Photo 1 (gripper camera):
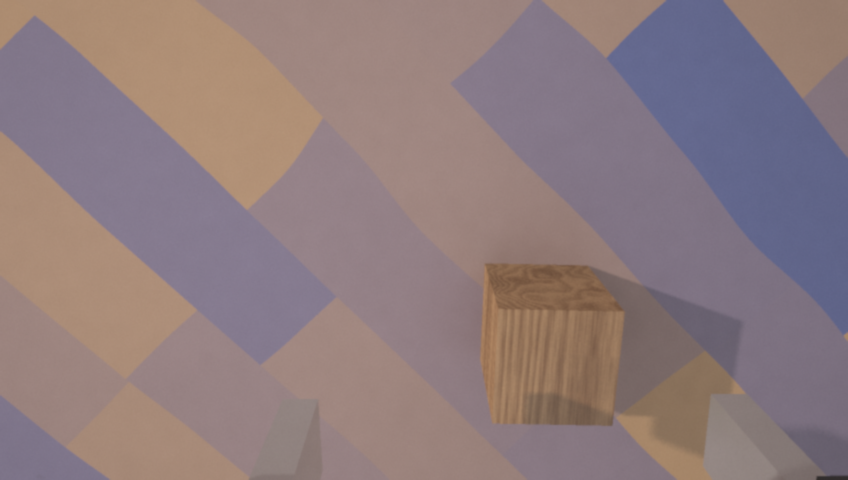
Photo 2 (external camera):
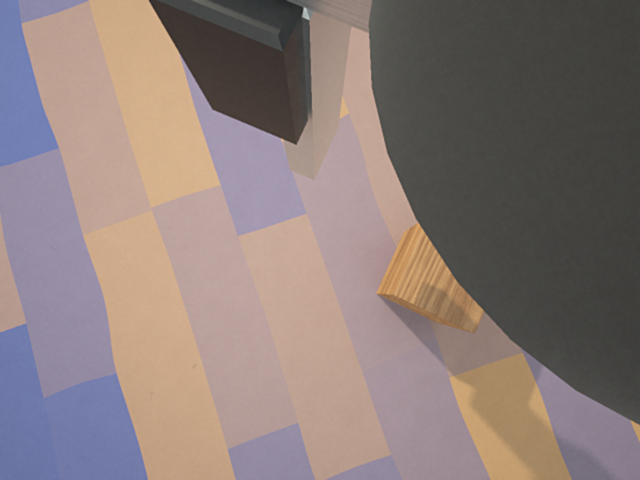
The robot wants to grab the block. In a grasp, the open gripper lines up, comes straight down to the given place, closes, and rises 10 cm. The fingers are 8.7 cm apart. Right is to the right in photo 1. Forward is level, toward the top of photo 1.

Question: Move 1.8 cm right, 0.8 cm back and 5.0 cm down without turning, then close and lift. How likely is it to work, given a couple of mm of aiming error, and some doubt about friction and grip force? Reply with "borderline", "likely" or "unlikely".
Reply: borderline
